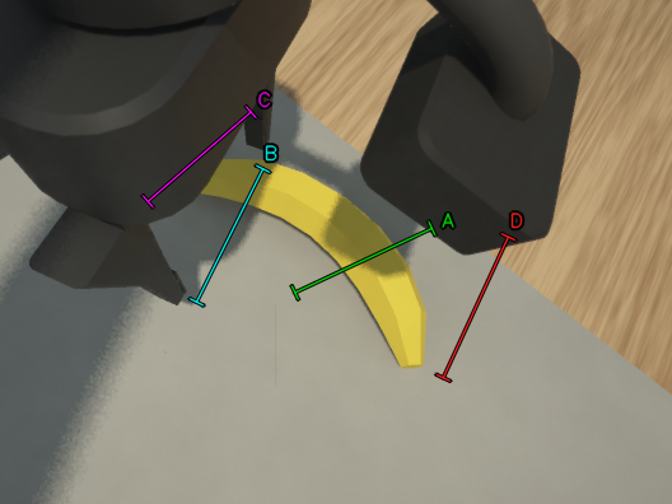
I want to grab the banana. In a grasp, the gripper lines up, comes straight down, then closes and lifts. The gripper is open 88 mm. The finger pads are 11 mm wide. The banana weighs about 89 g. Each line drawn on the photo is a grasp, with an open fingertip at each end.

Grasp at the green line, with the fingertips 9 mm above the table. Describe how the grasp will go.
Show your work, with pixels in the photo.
Open fingertips: (295, 292) and (431, 228)
Way in: clear.
The fingers overlap it by 19 mm from their tips.
Width at the pads: 32 mm
Once gripped, the pads press on it about 5° from head-on.
Weight: about 89 g
Center of mass: (319, 226), 31 mm horizontally from the middle of where it's gripped
The pads can hold that.
Answer: It's held firmly, and lifts cleanly.
